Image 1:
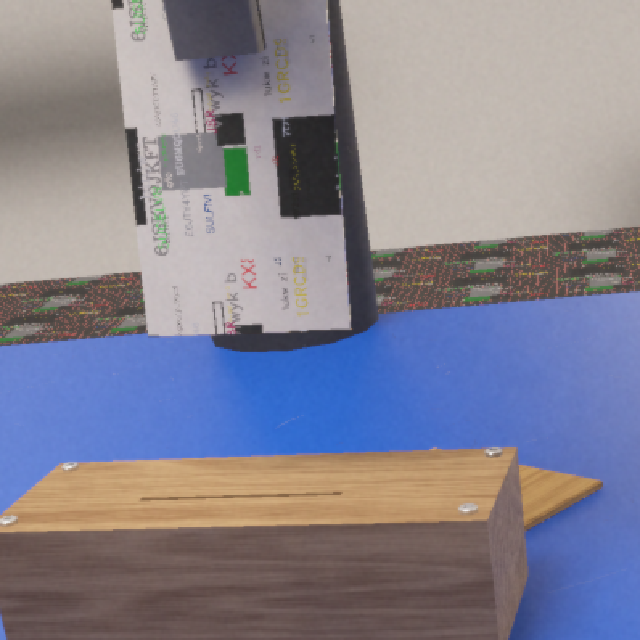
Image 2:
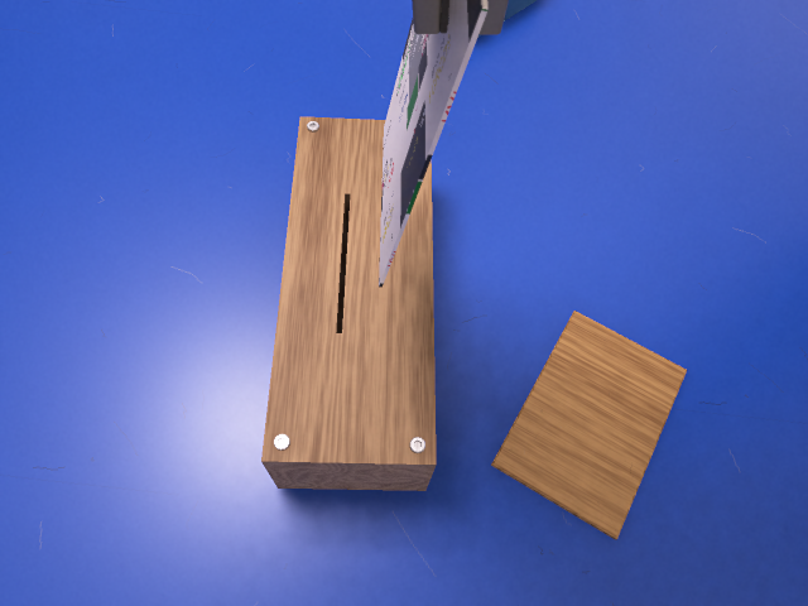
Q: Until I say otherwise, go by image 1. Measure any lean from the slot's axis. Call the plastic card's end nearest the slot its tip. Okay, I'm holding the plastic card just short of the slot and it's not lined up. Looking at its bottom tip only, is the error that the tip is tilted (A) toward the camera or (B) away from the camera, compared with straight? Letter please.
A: A
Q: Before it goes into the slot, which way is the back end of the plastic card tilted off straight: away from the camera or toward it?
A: The back end is tilted 8° away from the camera.
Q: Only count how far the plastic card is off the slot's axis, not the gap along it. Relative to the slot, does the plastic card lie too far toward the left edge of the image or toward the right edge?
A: It lies too far toward the right edge.
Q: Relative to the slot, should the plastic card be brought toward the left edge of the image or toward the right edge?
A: It should be brought toward the left edge.
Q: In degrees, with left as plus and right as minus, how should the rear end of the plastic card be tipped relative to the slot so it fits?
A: +4°
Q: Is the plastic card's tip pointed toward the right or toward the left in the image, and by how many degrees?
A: Toward the left, 4°
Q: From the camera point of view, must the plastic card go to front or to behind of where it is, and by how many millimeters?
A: To front, 10.0 mm
